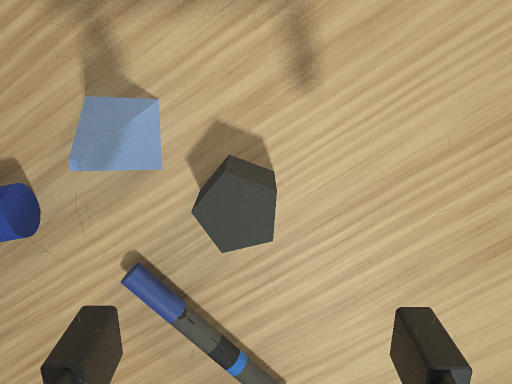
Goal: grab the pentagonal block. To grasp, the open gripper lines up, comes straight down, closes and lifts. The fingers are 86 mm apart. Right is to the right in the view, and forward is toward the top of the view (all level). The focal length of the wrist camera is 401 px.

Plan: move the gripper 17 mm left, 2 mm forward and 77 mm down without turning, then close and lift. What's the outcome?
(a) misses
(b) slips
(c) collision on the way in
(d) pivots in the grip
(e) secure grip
a

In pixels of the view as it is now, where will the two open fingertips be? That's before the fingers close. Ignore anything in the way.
[135, 224] and [308, 225]

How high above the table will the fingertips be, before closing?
43 mm
